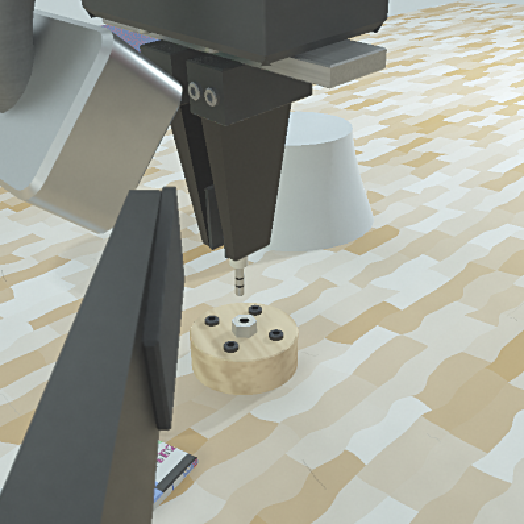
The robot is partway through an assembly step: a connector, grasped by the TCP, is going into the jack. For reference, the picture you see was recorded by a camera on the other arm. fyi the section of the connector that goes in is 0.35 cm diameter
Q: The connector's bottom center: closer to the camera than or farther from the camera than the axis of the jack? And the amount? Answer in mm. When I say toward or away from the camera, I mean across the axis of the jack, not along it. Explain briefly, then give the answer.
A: Bottom at (239, 294), jack at (244, 320)
Gap along the axis ≈ 11.9 mm
Pushed straight in, it lands at (240, 320)
Its miss has a component of 0.4 px farther from the camera
Scale that way ≈ 1.32 px/mm
Offset = 0.4 / 1.32 = 0.3 mm
Final answer: 0.3 mm farther
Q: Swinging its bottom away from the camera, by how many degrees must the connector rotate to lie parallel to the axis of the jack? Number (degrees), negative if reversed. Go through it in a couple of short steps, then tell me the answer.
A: If it were straight, the connector would be seen about 60° from end-on
It's seen about 57° from end-on
Its top leans 60 - 57 = 3° closer to the camera, so its bottom points farther from the camera
Final answer: -3
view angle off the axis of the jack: 58°
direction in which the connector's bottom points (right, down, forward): [0.02, 0.85, 0.53]
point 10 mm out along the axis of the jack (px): (243, 299)
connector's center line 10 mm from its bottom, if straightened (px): (239, 272)
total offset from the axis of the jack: 1.4 mm
